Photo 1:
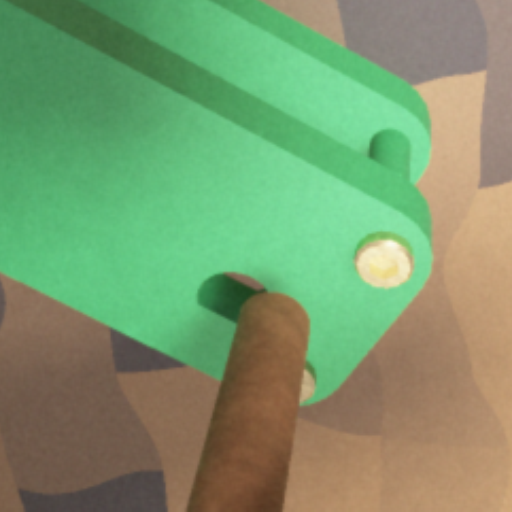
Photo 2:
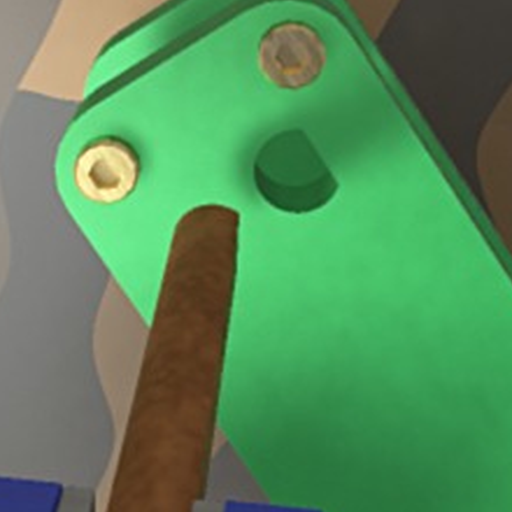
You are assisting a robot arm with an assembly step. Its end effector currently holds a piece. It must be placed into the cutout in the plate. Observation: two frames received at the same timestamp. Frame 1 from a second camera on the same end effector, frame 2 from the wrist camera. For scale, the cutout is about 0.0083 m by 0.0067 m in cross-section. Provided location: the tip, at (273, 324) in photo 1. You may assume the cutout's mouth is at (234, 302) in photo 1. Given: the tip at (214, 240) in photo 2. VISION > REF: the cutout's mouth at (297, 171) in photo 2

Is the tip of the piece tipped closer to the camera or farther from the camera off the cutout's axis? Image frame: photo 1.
Farther
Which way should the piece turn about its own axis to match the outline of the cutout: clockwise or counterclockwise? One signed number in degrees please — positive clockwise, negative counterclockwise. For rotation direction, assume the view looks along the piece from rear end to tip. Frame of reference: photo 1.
-35
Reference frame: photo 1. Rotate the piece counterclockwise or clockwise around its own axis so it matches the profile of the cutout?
Counterclockwise
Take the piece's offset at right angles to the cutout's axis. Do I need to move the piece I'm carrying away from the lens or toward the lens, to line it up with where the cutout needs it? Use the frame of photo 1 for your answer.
I need to move it away from the lens.
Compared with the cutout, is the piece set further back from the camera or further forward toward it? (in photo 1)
Further forward
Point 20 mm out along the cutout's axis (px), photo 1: (197, 455)
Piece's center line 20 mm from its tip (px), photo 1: (242, 470)
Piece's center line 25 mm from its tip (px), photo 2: (174, 464)
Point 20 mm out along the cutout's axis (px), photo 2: (311, 274)
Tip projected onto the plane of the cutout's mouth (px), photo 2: (216, 197)
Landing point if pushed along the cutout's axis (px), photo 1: (284, 263)
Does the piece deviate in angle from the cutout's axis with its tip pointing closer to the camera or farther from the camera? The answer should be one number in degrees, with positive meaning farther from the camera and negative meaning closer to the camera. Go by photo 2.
-8
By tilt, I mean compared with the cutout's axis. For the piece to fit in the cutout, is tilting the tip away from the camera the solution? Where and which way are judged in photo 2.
Yes
